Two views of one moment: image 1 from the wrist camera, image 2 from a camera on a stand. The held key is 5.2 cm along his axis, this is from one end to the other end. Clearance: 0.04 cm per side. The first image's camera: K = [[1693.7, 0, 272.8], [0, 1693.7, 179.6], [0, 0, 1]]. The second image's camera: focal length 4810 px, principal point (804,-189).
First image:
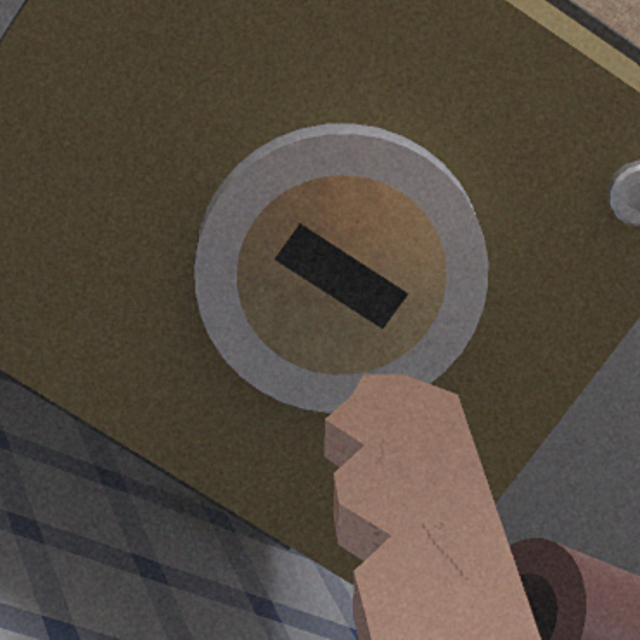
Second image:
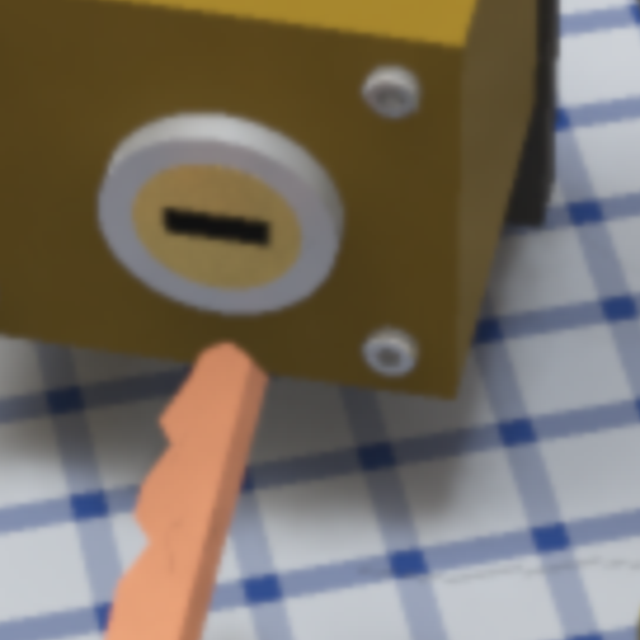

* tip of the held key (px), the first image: (383,392)
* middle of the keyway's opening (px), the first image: (341,276)
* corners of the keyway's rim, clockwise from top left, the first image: (299,222), (409,293), (382,329), (273,259)
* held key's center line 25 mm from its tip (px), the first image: (434,609)
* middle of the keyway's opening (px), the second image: (217,226)
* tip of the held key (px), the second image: (224,355)
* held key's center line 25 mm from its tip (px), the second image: (161,595)
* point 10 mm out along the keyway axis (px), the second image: (188,314)
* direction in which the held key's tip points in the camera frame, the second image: [0.10, -0.64, 0.76]
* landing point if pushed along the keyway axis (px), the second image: (259,246)
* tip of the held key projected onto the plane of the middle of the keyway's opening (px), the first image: (370,321)
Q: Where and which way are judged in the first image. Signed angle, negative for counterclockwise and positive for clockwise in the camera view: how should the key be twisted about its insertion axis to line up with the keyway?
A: 33°
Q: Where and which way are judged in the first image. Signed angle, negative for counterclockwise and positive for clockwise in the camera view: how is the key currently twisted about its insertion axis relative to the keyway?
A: -33°
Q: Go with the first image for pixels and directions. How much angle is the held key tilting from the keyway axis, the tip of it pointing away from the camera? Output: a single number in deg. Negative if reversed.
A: -1
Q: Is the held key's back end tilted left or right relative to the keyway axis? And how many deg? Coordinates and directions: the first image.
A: right, 1°
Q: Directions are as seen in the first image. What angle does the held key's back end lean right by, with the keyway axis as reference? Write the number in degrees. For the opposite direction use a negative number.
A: 1
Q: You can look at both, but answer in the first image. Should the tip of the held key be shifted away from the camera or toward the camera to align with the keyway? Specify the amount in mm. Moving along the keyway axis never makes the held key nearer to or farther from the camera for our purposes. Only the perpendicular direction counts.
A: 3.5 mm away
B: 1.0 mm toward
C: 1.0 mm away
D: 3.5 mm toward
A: D
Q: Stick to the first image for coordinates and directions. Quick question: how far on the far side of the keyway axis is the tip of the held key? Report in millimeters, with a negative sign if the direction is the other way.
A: 3.5
